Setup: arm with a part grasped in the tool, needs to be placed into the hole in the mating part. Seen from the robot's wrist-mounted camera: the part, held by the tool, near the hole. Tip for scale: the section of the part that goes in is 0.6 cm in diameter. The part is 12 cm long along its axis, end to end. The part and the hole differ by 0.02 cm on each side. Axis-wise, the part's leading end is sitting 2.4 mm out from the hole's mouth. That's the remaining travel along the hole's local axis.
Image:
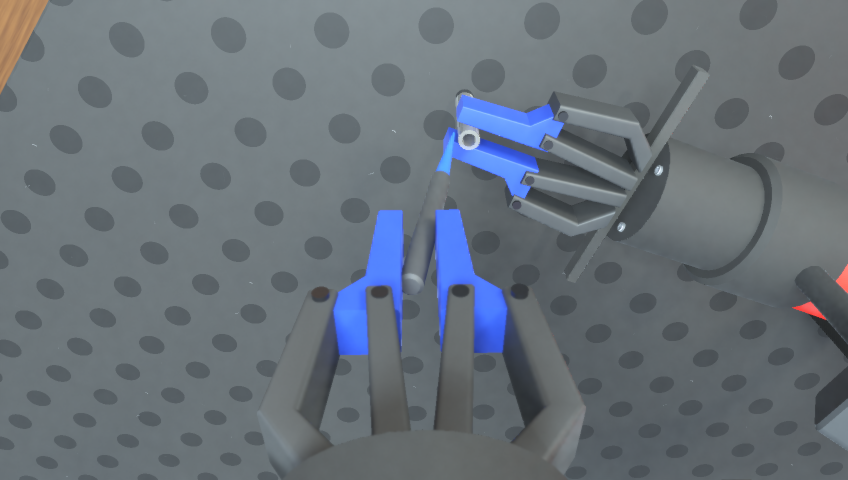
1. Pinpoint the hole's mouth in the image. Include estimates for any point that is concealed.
x=469, y=140

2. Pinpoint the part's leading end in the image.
x=453, y=133

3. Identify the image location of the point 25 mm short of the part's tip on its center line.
x=447, y=154

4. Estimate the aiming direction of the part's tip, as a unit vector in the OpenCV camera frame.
[0.15, -0.52, 0.84]

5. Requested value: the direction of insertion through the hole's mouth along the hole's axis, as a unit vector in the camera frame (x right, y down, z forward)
[0.02, -0.56, 0.83]

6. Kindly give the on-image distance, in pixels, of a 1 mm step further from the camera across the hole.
2.0

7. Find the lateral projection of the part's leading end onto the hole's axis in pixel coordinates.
x=469, y=142

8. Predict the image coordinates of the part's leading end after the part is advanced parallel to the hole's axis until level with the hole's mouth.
x=453, y=131

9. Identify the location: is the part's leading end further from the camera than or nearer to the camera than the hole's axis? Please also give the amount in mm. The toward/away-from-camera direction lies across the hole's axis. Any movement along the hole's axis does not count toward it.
5.2 mm nearer

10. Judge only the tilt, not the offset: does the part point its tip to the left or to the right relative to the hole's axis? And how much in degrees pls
7° right

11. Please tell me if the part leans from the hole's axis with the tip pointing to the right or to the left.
right

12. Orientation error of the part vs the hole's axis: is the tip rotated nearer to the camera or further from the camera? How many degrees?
4° further

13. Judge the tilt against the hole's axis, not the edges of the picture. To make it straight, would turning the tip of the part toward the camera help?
Yes

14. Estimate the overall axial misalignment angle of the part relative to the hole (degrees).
8
